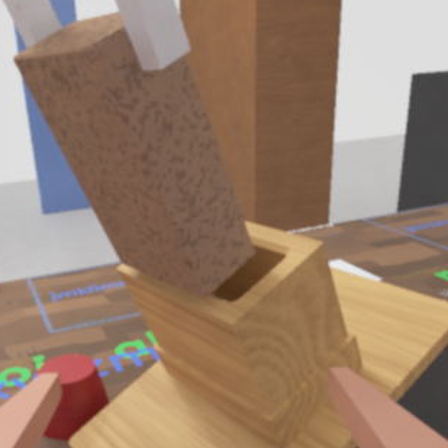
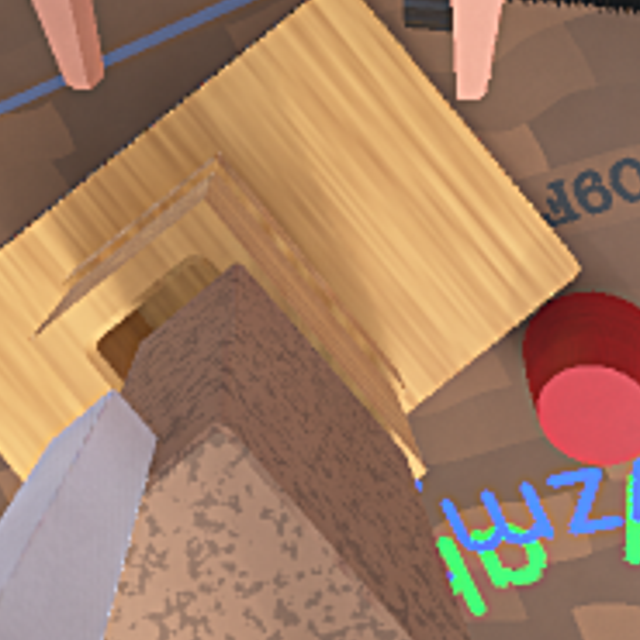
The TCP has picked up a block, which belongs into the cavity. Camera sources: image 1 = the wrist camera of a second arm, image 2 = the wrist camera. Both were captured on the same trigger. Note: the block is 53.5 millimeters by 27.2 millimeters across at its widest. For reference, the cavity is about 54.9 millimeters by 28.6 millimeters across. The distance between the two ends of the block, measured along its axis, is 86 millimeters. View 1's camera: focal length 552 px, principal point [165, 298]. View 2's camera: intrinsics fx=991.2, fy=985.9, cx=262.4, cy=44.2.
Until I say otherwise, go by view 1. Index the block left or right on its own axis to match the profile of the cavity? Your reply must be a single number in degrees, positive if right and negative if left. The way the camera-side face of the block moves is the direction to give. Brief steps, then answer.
Across its tip, its midline runs from [160, 279] to [206, 240]
Matched to the cavity, that would run from [159, 279] to [207, 240]
So it's rolled about 1° right
Answer: -1
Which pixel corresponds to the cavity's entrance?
[210, 256]
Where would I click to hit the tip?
[184, 259]
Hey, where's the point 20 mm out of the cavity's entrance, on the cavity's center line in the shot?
[192, 213]
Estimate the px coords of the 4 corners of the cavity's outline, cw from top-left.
[143, 261], [192, 222], [287, 251], [232, 299]
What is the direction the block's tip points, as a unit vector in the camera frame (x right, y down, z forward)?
[0.37, 0.74, 0.56]
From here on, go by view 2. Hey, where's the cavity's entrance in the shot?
[227, 406]
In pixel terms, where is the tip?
[273, 401]
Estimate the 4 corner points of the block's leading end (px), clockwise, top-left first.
[142, 346], [237, 264], [404, 457], [308, 539]
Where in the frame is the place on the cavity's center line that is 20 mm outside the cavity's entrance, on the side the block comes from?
[224, 445]
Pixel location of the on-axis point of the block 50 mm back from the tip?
[276, 520]
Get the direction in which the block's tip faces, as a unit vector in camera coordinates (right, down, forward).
[0.00, 0.00, 1.00]
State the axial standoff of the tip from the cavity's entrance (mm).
4.0 mm
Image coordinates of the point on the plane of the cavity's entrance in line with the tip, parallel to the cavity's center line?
[273, 395]
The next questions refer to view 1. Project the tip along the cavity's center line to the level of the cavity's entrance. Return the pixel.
[187, 267]
